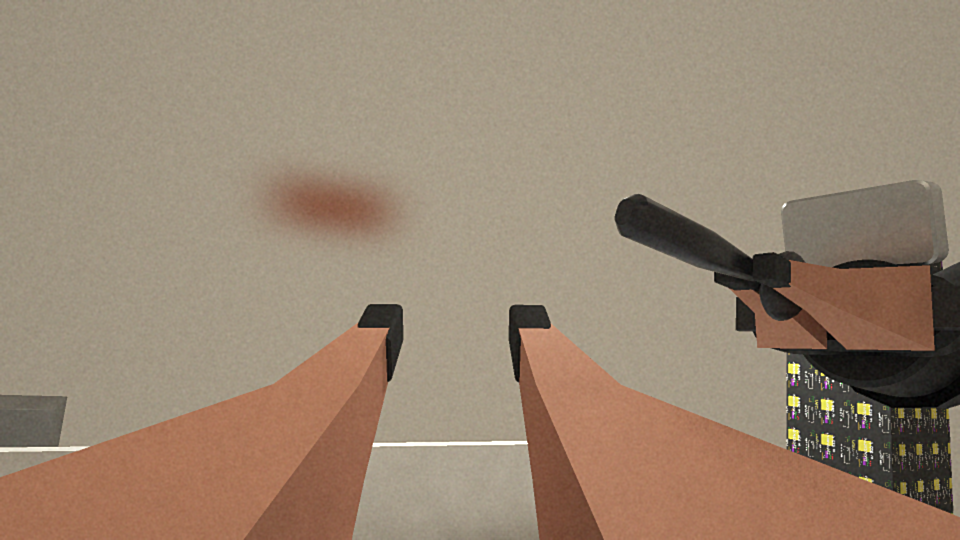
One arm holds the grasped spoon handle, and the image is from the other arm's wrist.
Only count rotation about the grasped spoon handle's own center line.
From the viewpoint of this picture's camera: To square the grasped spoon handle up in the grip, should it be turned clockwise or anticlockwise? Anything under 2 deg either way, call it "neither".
Anticlockwise

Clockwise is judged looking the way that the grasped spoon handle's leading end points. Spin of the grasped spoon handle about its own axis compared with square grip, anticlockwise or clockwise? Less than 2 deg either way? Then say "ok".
Anticlockwise

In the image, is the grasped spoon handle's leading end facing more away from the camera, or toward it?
Toward

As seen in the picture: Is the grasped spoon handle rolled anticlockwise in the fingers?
No
